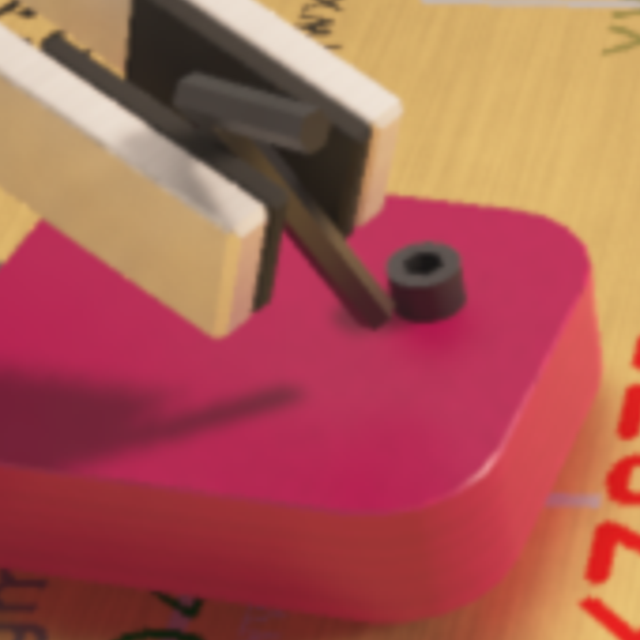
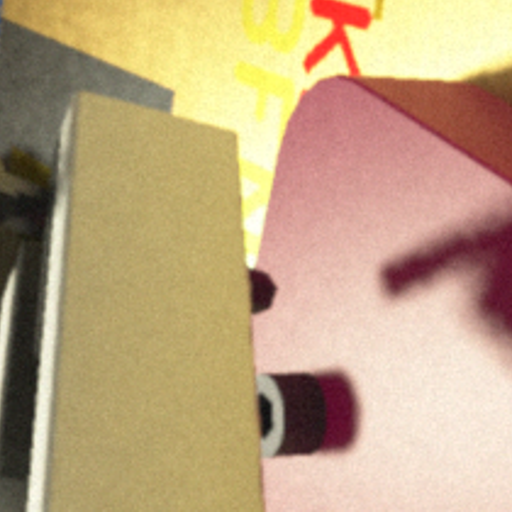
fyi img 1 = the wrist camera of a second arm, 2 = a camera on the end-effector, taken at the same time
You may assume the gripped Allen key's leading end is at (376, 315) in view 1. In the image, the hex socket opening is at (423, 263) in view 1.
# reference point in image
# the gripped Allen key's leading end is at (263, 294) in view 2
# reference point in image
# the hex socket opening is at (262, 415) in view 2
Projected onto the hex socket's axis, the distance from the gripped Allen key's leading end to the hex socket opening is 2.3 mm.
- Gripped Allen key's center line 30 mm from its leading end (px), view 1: (213, 108)
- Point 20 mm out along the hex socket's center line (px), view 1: (391, 78)
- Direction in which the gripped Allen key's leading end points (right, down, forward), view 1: [0.23, 0.49, 0.84]
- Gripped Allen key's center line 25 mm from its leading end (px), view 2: (48, 215)
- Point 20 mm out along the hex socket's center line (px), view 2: (48, 427)
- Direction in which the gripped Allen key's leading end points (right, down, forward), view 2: [0.67, 0.41, 0.62]
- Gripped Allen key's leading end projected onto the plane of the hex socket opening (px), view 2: (287, 294)
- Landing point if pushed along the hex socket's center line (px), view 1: (380, 336)
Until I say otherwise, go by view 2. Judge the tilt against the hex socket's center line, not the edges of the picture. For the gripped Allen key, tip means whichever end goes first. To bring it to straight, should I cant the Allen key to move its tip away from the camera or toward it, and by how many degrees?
Tip toward the camera, 19°
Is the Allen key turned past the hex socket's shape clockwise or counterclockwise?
clockwise
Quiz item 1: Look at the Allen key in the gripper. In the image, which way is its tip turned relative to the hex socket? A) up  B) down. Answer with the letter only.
B
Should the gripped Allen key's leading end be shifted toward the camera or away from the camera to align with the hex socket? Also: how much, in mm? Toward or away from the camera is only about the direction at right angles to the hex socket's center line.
Away, 5.0 mm
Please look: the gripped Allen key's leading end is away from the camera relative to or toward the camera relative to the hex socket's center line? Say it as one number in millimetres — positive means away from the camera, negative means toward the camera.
-5.0
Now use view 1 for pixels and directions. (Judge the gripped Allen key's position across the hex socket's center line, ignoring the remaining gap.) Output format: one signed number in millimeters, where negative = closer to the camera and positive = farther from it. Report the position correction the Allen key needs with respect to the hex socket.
9.9
